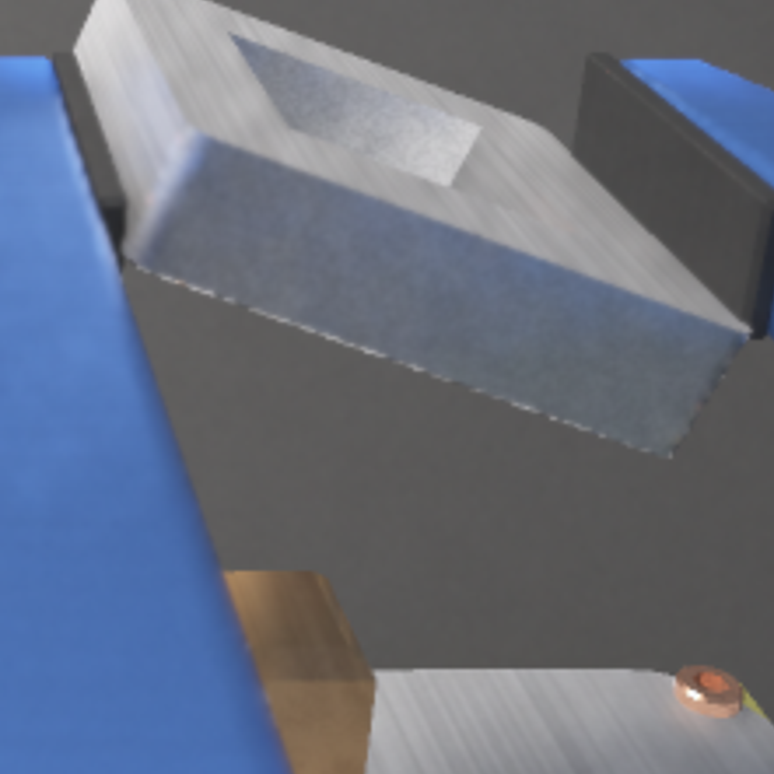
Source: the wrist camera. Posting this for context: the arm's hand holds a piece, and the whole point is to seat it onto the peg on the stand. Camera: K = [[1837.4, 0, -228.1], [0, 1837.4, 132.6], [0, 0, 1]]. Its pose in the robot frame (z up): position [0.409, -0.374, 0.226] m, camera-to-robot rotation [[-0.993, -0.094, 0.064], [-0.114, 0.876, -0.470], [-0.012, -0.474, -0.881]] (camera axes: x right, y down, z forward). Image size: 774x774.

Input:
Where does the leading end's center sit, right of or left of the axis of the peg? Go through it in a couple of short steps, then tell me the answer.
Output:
Leading end at (332, 244), peg at (266, 607)
Gap along the axis ≈ 31.1 mm
Pushed straight on, it lands at (295, 599)
Its miss has a component of 28.0 px right
Scale that way ≈ 13.1 px/mm
Offset = 28.0 / 13.1 = 2.1 mm
=> Right
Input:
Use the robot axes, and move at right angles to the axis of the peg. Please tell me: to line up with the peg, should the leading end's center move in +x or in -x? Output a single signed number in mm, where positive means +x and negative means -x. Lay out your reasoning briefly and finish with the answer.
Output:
Move right ≈ -2.1 mm, along [-0.97, 0.11, 0.20]
Move away from the camera ≈ -1.8 mm, along [-0.21, -0.75, -0.63]
x: -2.1 × -0.97 + -1.8 × -0.21 = 2.4 mm
=> 2.4
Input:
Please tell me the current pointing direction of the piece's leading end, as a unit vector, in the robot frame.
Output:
[0.28, 0.65, -0.71]
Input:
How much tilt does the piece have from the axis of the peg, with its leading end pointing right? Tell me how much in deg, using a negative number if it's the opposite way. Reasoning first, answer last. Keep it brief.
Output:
Leading end at (332, 244)
10 mm back along its center line: (393, 126)
If it were straight, that would be at (345, 117)
The difference has a component of 49.8 px right
At about 14.53 px/mm, that's 49.8 / 14.53 = 3.4 mm
Its rear end leans asin(3.4 / 10) = 20° that way, so its leading end points left
=> -20
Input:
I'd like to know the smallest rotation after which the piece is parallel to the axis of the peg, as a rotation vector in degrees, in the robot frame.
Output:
[-1, 16, 14]
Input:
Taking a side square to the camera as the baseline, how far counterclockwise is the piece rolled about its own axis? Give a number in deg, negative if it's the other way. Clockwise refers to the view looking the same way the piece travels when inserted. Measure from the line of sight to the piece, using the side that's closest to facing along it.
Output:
23
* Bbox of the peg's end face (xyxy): [189, 571, 348, 647]
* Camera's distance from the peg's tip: 15.6 cm
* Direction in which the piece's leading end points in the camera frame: [-0.34, 0.88, 0.34]
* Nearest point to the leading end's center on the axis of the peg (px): (301, 250)
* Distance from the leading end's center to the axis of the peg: 2.8 mm
